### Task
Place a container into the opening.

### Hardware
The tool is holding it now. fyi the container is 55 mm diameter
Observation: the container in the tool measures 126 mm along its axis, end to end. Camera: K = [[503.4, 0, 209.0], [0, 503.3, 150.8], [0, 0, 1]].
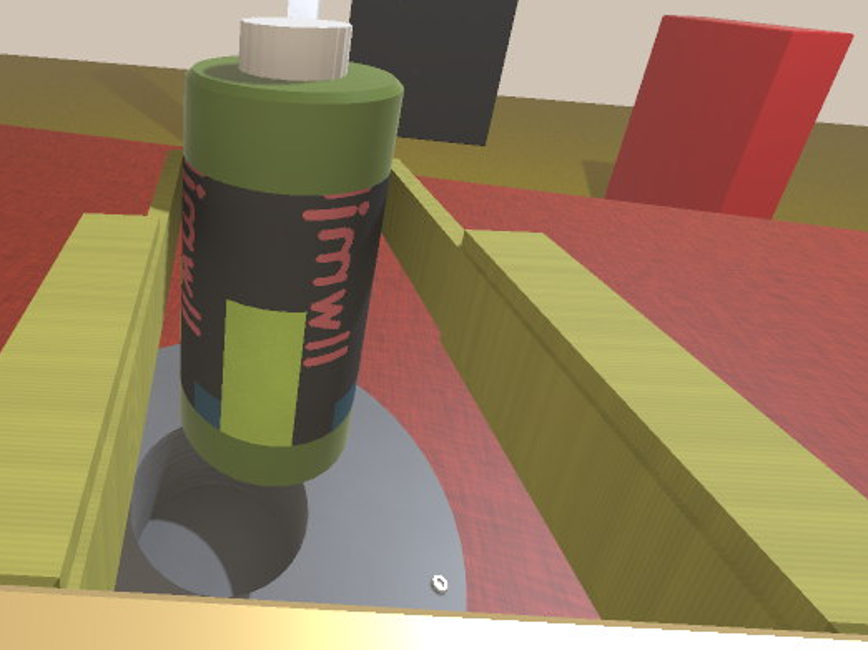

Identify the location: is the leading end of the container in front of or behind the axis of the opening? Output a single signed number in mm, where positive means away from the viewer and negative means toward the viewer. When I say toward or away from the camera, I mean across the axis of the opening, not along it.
-1.9
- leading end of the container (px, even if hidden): (262, 411)
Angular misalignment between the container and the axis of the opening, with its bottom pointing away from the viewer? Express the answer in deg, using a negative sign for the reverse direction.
0
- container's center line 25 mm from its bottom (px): (267, 350)
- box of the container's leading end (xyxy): [186, 356, 340, 484]
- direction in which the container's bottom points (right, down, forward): [-0.03, 0.94, 0.33]
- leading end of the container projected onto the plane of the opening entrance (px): (254, 504)
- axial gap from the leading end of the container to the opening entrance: 43.4 mm
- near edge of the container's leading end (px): (260, 484)
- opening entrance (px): (218, 494)
